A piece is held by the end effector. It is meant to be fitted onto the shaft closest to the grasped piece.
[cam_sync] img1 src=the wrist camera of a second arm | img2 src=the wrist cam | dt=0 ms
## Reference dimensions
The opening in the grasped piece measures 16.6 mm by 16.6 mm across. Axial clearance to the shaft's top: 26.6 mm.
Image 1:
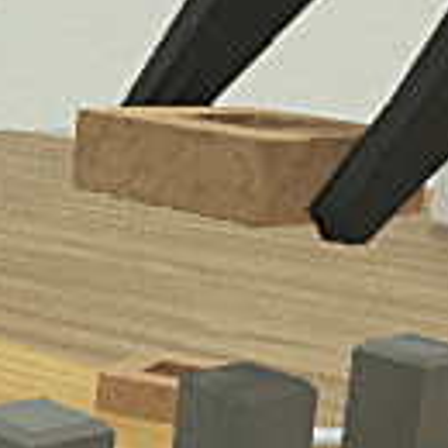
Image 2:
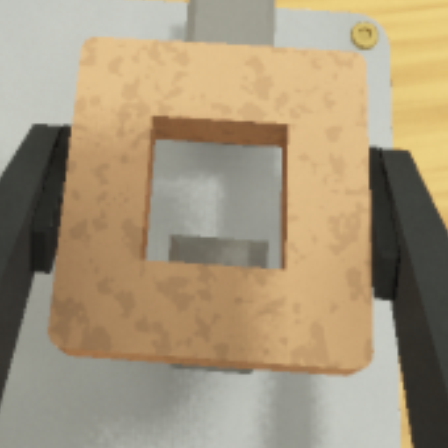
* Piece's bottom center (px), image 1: (245, 200)
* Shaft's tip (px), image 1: (249, 374)
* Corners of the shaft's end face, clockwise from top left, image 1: (193, 370), (246, 360), (305, 379), (253, 389)
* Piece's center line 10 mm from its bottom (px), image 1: (252, 128)
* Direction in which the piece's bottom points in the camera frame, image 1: [-0.06, 0.96, 0.28]
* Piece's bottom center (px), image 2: (215, 208)
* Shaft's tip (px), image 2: (216, 289)
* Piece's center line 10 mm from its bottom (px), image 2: (216, 191)
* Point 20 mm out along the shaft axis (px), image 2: (218, 267)
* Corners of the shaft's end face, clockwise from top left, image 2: (179, 243), (258, 249), (255, 337), (173, 330)
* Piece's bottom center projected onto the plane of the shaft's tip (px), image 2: (213, 245)
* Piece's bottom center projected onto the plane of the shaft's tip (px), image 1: (226, 381)

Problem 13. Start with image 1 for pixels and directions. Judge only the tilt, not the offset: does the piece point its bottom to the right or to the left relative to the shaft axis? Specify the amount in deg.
0°

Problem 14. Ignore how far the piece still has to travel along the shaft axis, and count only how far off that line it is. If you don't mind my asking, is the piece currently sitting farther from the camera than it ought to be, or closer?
closer

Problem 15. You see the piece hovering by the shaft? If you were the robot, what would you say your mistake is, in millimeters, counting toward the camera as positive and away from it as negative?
+5.1 mm
